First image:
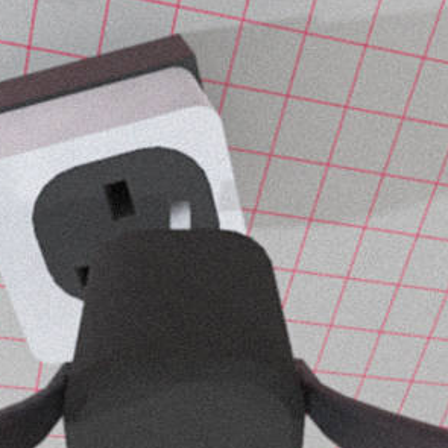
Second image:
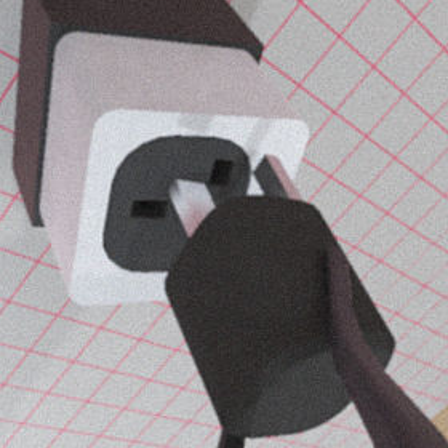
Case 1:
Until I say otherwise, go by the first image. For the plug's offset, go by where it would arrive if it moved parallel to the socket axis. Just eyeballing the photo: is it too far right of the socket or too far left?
It's too far right.
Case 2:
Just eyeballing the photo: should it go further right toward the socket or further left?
It should go further left.
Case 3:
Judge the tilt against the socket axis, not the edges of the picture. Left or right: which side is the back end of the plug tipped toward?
Left
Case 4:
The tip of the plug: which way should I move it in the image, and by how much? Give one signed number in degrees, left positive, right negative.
8°
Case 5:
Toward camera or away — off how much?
3 mm away from the camera.
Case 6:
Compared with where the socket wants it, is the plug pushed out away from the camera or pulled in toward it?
Pushed out
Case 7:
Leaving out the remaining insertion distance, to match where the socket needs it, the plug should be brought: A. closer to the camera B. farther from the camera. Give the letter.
A
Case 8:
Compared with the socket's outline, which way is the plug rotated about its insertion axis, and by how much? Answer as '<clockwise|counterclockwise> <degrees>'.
clockwise 12
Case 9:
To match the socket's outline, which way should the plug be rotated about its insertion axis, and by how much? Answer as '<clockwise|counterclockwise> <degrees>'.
counterclockwise 12
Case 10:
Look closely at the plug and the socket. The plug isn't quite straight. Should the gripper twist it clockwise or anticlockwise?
anticlockwise
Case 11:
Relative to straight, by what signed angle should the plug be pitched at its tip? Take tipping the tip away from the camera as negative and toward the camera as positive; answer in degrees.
-3°
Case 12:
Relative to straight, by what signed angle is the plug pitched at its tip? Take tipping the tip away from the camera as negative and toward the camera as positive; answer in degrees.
+3°
